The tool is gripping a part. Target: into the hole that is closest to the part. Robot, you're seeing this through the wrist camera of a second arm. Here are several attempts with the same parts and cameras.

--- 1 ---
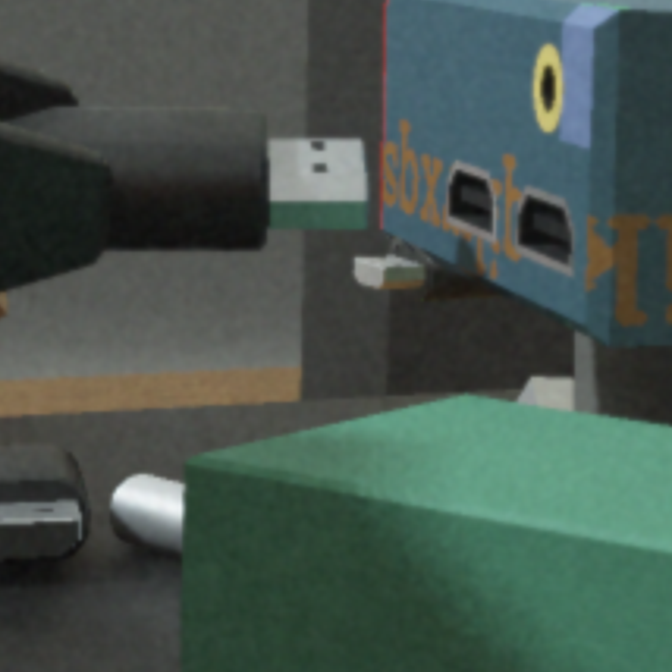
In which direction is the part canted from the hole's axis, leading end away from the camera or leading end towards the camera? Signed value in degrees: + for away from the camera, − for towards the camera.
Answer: -12

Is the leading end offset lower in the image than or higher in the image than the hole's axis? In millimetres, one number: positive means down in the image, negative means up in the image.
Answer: -1.9

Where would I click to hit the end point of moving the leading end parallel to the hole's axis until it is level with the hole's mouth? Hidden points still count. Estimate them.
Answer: (471, 179)

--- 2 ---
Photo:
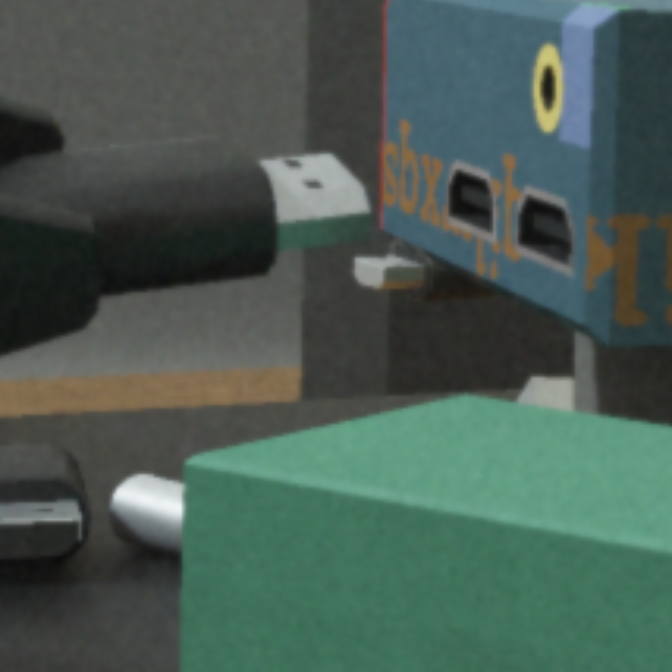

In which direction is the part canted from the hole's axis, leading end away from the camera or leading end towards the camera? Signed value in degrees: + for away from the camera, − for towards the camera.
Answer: 2

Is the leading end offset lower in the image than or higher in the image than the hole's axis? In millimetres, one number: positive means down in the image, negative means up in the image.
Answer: -0.8

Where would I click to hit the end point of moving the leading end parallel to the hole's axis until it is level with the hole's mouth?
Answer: (477, 190)

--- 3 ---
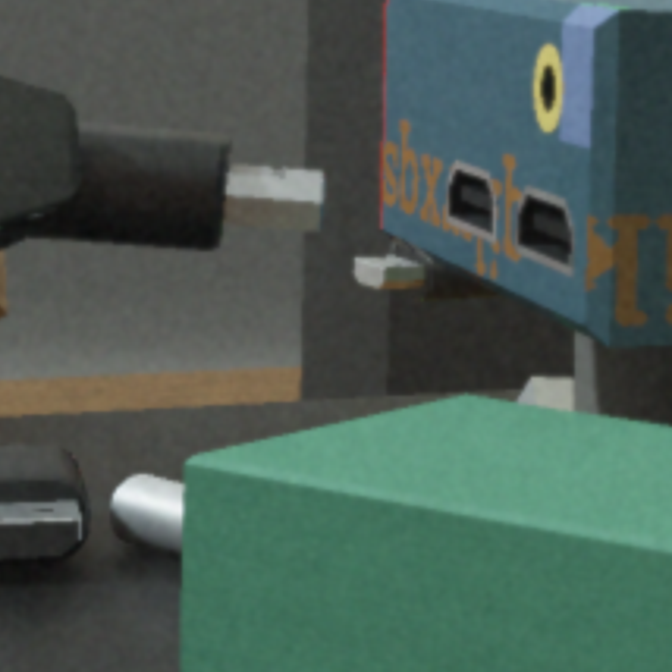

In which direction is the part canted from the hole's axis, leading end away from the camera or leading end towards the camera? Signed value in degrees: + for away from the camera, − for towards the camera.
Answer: -13

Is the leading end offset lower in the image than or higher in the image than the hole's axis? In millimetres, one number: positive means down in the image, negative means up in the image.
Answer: -0.1

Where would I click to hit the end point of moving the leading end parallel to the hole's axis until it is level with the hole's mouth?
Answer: (460, 198)

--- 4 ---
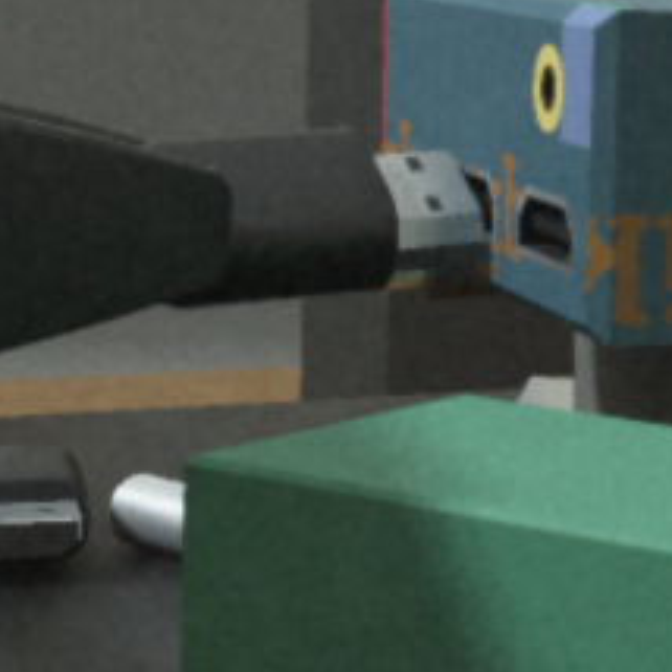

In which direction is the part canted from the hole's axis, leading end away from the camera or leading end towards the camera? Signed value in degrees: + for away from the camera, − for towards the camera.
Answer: 2

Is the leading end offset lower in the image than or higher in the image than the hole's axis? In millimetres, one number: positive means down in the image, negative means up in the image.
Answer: 0.0

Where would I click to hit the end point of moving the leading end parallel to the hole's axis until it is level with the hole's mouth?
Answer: (471, 199)

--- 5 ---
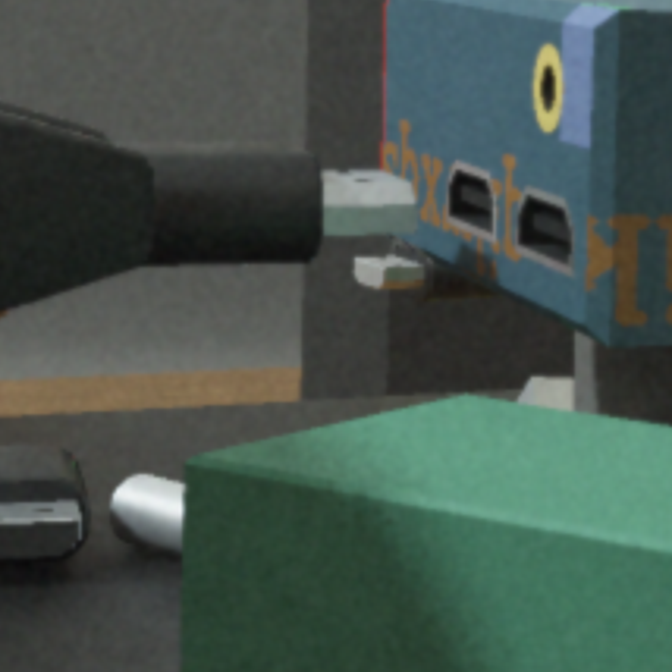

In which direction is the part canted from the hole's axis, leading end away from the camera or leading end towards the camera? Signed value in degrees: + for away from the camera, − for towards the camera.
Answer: 0

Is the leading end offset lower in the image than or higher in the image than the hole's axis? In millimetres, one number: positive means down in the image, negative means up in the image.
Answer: 0.0

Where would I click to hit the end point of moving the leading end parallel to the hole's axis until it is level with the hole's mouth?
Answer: (471, 199)
